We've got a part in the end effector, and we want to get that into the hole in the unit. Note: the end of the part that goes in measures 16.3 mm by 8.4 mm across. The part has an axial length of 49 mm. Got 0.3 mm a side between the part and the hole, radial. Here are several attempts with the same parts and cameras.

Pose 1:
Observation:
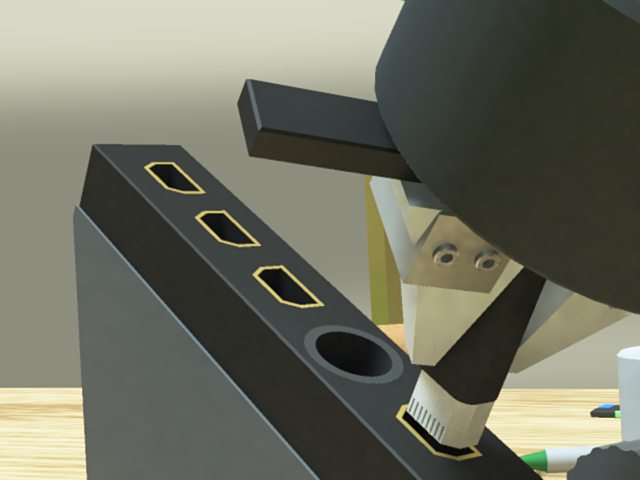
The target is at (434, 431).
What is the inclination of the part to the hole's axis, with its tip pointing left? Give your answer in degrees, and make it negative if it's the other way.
0

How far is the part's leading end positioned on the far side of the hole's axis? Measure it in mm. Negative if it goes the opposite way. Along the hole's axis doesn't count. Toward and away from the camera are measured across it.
0

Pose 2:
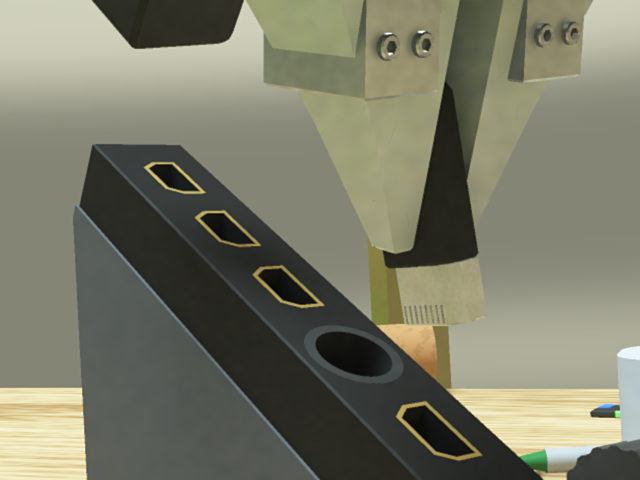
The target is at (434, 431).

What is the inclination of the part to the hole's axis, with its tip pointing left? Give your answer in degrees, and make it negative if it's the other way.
-30

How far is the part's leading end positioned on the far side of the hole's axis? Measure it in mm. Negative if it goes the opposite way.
-11

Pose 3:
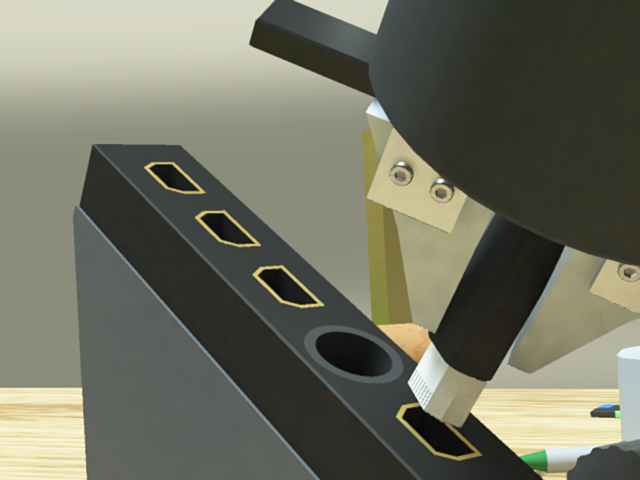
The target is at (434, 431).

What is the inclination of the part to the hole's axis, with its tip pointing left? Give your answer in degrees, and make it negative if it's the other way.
8

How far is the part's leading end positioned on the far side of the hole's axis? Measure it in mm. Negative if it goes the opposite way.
5
